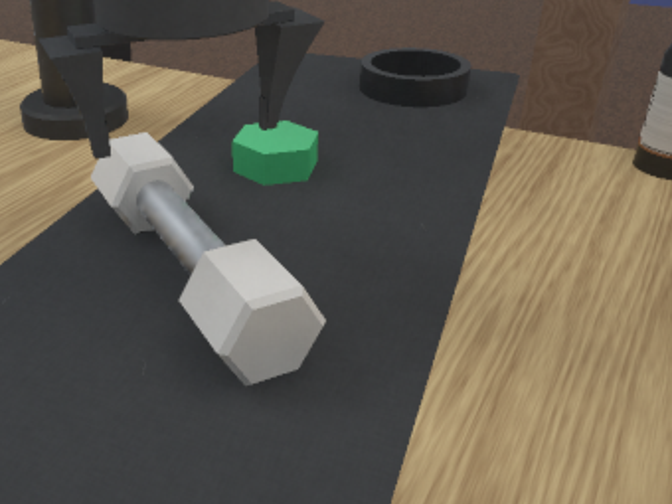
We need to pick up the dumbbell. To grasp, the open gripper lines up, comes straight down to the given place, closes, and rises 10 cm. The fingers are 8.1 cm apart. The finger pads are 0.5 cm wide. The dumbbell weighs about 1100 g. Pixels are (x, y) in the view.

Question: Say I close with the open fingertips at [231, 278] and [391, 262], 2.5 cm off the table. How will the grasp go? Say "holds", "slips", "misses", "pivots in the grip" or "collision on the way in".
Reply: collision on the way in
